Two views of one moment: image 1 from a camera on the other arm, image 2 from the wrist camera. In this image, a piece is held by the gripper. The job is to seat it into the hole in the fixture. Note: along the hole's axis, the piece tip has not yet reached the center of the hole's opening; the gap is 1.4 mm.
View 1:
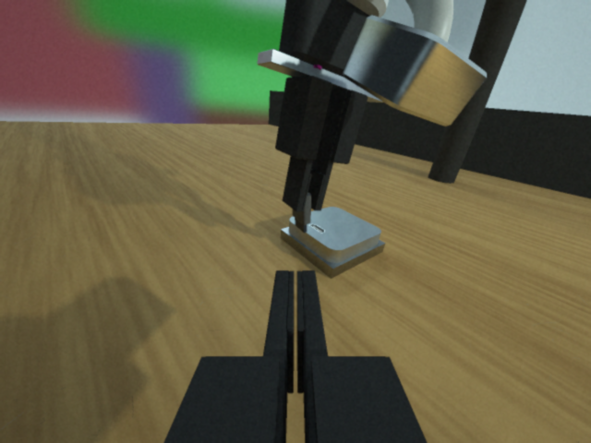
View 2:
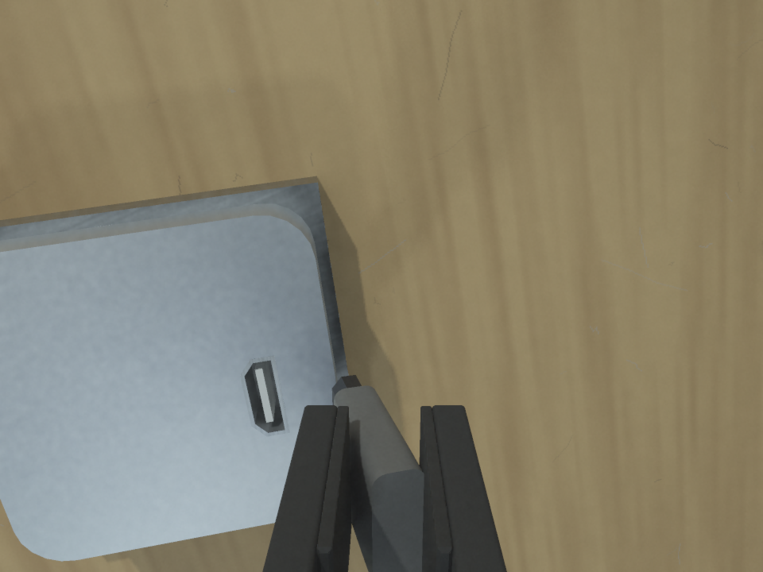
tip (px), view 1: (301, 228)
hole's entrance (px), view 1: (317, 228)
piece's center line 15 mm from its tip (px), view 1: (301, 212)
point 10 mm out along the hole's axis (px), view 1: (319, 217)
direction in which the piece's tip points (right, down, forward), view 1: [0.03, 0.84, 0.54]
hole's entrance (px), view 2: (264, 398)
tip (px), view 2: (344, 409)
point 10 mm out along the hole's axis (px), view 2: (259, 427)
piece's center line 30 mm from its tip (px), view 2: (390, 514)
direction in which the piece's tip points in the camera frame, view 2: [-0.28, -0.28, 0.92]
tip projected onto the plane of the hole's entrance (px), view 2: (343, 405)
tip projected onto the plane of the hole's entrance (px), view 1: (301, 229)
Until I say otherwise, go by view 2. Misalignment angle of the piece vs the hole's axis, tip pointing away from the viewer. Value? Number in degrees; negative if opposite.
+1
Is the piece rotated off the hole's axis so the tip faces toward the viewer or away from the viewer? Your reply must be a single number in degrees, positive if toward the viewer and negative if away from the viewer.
-1
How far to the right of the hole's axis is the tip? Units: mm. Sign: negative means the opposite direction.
+14.8
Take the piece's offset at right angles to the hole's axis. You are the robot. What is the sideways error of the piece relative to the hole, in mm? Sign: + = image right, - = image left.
+14.8 mm
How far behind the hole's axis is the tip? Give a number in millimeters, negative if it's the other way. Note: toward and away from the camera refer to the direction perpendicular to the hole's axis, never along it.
+1.9
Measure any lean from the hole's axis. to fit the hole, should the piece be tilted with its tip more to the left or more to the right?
right
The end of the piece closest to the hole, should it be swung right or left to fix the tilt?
It should be swung right.
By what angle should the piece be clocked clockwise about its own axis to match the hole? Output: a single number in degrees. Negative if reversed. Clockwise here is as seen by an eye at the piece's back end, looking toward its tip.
-7
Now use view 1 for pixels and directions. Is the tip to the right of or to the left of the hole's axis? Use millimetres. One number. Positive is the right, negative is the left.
-13.2
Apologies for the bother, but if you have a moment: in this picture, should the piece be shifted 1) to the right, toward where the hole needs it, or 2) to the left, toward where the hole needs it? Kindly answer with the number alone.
1
